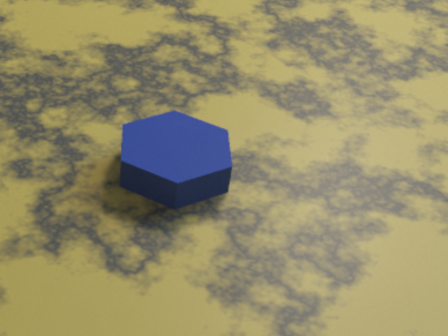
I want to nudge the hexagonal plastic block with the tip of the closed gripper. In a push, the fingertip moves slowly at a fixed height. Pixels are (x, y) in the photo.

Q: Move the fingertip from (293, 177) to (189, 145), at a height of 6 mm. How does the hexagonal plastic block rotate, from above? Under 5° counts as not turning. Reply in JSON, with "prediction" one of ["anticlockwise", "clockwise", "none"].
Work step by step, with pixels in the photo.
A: In the photo, it goes mostly left.
The center of mass is at (174, 157).
The push's line passes above the center of mass.
Pushing left, above the center of mass, turns it counterclockwise.
Answer: {"prediction": "anticlockwise"}
